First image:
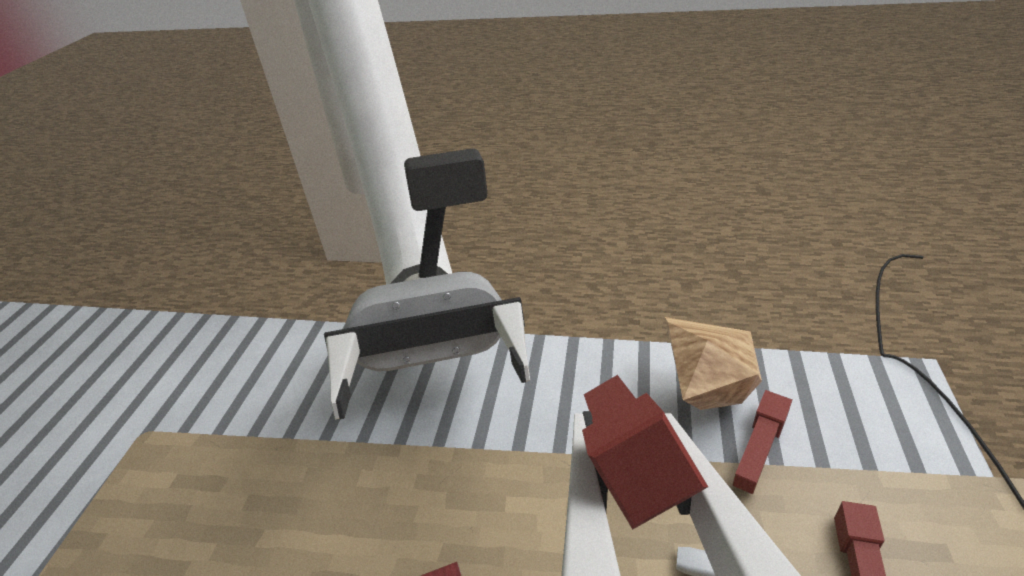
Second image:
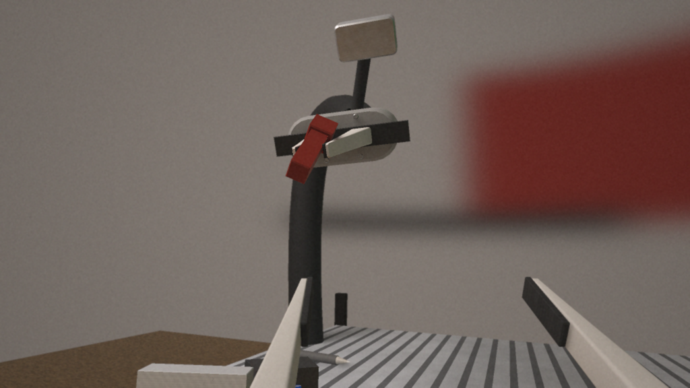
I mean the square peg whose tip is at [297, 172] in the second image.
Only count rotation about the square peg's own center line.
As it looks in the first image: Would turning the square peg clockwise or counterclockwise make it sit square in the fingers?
Clockwise

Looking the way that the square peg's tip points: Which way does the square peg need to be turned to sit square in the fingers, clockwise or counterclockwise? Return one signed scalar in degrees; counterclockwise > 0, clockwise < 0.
-31

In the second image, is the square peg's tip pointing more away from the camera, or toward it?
Toward
